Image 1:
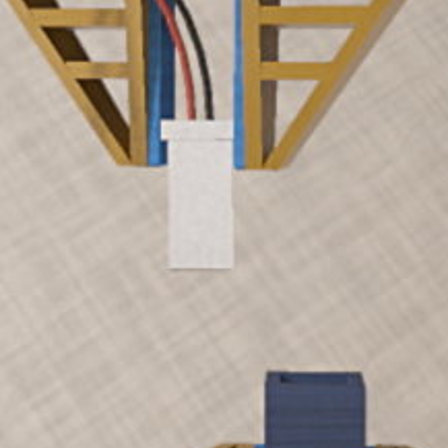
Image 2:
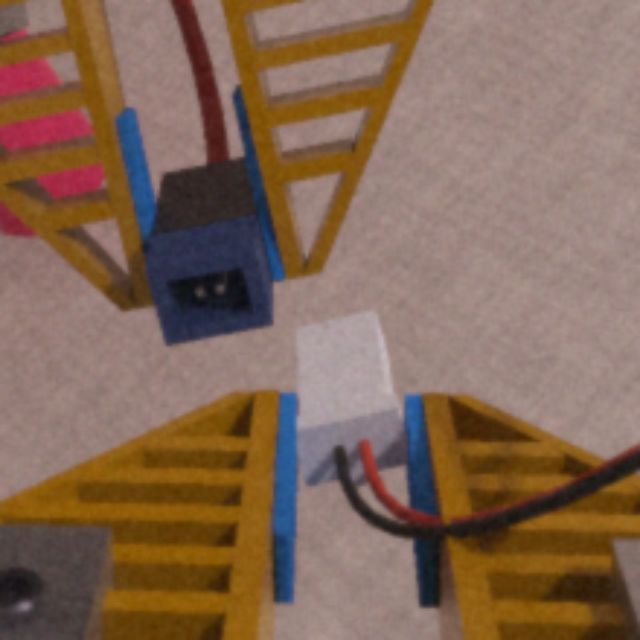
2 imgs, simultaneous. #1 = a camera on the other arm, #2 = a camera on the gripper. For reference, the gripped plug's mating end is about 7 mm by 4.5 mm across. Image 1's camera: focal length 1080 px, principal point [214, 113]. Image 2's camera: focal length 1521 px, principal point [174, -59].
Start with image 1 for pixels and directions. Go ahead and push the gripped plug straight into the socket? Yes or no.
No. Twist the gripped plug 2.7° clockwise, as seen from its tail end. Move the gripped plug 12 mm right and 1 mm closer to the camera. Then push it straight in.

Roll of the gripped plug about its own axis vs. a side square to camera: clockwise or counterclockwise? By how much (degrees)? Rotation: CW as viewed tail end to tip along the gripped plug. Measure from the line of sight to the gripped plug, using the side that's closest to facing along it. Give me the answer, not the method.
2.6° clockwise

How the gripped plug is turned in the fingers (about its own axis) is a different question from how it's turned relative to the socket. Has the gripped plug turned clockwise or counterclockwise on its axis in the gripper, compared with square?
counterclockwise
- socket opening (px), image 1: [314, 378]
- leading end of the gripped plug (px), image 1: [202, 269]
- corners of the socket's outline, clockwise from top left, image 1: [280, 373], [347, 374], [349, 384], [279, 383]
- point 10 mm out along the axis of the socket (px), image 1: [313, 287]
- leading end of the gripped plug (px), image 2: [342, 340]
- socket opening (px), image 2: [209, 298]
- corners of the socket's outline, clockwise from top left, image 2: [165, 282], [242, 266], [254, 314], [177, 328]
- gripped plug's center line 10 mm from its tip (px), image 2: [347, 402]
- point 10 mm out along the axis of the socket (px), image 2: [205, 351]
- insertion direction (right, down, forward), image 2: [0.06, -0.25, 0.97]
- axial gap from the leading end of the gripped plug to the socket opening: 12 mm
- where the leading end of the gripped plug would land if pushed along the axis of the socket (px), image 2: [336, 277]
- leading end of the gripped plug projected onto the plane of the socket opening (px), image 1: [202, 377]

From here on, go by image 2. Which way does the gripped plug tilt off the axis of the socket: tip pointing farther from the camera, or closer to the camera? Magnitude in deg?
0.3° closer
